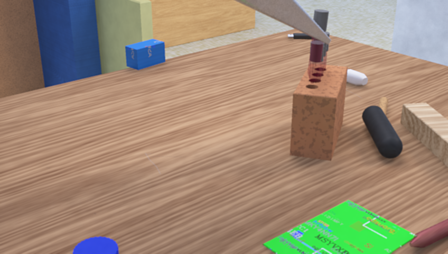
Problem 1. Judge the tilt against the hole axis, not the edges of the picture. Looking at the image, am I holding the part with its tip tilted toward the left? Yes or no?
Yes
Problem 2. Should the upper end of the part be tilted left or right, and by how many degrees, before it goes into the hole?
Left, 3.6 degrees
